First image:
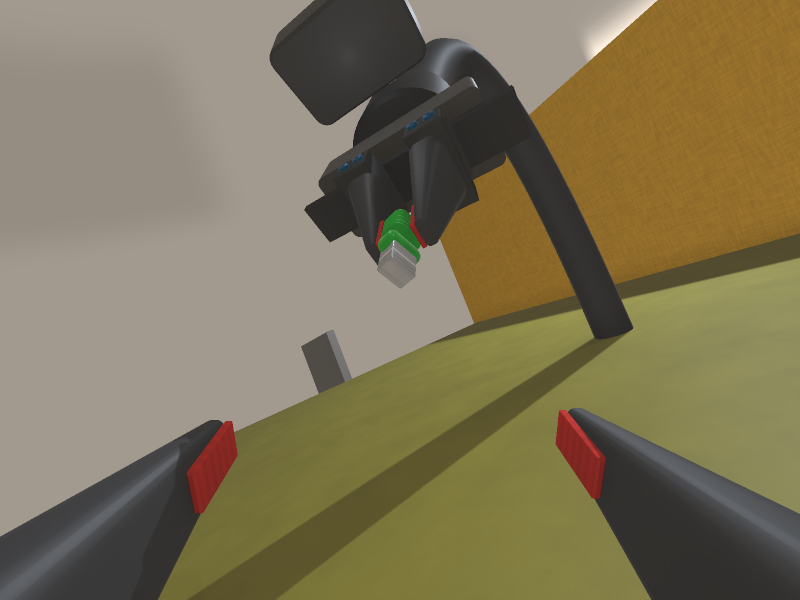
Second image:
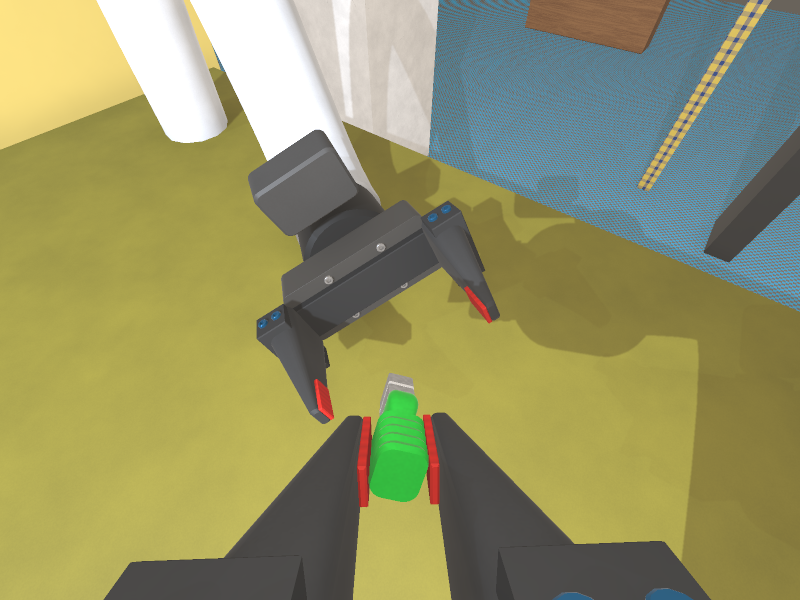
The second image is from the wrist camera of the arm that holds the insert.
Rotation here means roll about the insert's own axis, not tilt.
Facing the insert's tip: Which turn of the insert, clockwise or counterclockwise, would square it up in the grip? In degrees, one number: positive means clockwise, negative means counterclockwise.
17.1
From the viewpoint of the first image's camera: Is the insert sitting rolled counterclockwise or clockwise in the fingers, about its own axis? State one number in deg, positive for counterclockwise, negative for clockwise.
17.1
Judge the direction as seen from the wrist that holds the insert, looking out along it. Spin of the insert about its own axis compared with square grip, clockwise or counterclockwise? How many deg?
17.1° clockwise
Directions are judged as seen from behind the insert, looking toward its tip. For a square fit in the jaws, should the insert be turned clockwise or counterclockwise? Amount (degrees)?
17.1° counterclockwise
